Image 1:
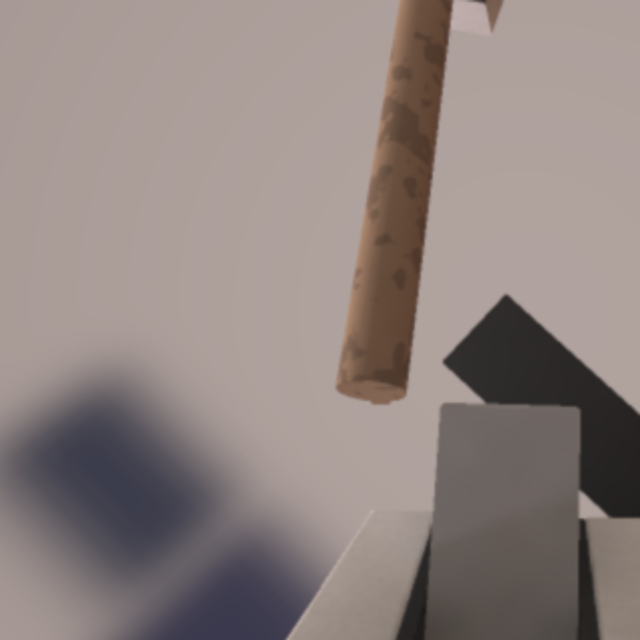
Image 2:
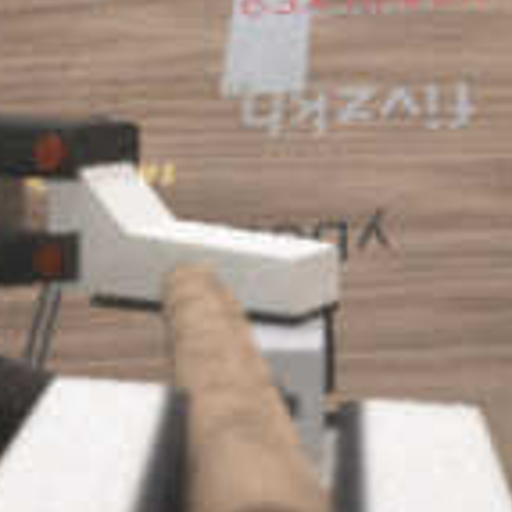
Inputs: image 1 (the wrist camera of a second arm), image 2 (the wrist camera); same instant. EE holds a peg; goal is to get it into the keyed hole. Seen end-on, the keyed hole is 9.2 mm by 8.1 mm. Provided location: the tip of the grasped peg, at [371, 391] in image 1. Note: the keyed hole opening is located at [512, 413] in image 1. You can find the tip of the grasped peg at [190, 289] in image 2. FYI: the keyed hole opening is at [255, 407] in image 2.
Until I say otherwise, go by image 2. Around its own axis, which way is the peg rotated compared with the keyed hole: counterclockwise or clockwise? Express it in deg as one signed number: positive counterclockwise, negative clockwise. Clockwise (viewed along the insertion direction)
0
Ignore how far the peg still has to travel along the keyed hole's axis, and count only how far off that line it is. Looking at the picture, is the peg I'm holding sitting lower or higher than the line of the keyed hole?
higher
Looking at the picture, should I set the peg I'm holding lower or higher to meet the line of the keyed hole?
lower
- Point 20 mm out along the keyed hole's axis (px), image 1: [519, 245]
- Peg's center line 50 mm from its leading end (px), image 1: [422, 31]
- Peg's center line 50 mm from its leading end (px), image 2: [220, 411]
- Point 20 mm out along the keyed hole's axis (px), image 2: [243, 463]
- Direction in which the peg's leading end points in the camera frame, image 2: [-0.12, 0.02, 0.99]
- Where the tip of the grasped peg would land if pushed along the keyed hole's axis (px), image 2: [191, 288]
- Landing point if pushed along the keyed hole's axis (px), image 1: [370, 400]
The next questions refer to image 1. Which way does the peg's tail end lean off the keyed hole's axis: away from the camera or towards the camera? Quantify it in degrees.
Away, 9 deg
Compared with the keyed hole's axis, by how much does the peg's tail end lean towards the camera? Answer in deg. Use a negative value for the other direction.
-9
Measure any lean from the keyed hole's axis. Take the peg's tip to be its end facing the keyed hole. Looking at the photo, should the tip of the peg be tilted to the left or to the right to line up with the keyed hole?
To the right.
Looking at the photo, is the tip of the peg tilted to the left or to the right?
To the left.
